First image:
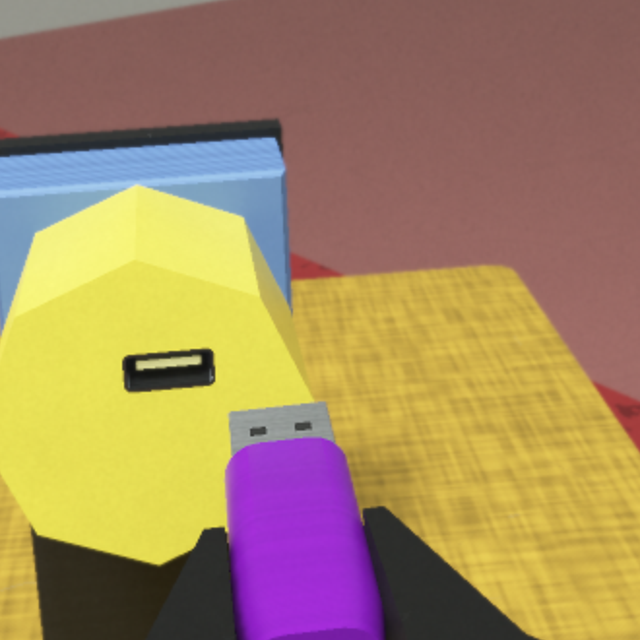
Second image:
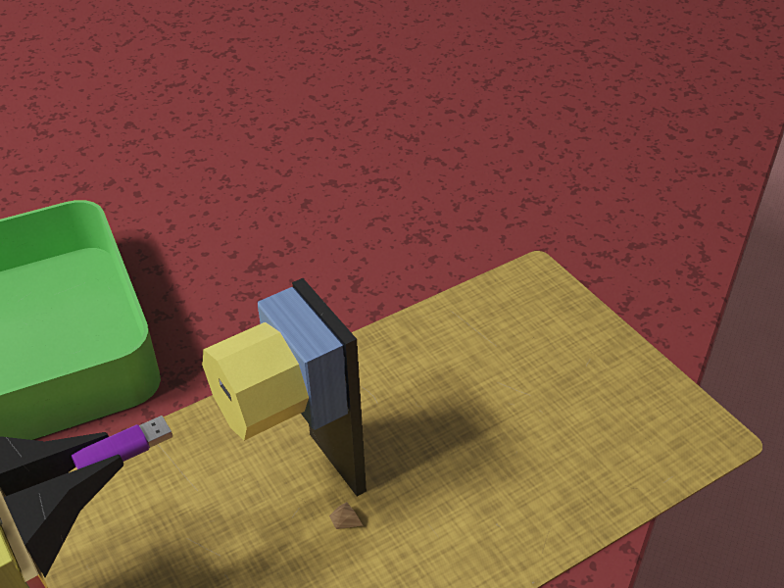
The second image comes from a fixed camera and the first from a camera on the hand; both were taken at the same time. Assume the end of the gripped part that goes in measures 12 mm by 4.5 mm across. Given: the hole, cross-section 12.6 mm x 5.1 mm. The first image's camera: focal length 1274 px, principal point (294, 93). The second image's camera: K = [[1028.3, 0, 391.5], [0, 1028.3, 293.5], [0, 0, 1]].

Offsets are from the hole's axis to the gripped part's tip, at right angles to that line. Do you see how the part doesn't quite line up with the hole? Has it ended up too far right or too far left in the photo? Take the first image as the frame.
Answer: It's ended up too far right.

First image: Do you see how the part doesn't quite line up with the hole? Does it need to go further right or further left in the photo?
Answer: It needs to go further left.

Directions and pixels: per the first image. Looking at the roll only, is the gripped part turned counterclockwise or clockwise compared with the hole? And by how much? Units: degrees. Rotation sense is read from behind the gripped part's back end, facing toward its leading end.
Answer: counterclockwise, 2 deg

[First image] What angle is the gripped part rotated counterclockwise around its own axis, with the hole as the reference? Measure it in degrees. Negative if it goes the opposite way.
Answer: 2

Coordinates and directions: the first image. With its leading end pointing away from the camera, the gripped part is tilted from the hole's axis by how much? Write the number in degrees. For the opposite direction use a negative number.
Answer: 0

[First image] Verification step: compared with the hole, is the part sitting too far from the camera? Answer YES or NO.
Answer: NO

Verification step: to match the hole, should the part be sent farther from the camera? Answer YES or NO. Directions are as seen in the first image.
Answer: YES

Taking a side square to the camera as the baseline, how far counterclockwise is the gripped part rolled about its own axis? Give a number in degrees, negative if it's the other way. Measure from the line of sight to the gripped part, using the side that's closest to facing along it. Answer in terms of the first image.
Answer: -3

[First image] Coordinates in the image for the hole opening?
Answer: (169, 370)

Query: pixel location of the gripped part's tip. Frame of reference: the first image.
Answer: (278, 422)

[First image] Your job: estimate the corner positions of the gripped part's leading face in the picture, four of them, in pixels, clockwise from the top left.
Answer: (227, 410), (326, 400), (328, 433), (230, 444)

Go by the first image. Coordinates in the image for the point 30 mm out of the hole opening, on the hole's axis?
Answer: (172, 477)

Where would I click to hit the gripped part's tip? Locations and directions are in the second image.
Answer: (167, 426)

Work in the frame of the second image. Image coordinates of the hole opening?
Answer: (225, 390)

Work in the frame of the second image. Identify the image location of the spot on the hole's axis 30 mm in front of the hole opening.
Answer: (169, 415)

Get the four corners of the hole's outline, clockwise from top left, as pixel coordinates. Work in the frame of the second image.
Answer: (219, 378), (230, 394), (231, 401), (220, 385)

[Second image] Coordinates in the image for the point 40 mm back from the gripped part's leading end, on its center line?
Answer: (86, 462)

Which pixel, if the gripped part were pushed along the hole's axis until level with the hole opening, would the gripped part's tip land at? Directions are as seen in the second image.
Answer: (235, 394)

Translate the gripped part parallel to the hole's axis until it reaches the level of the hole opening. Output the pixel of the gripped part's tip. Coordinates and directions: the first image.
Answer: (255, 305)

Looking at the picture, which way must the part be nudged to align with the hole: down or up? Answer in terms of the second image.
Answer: Up
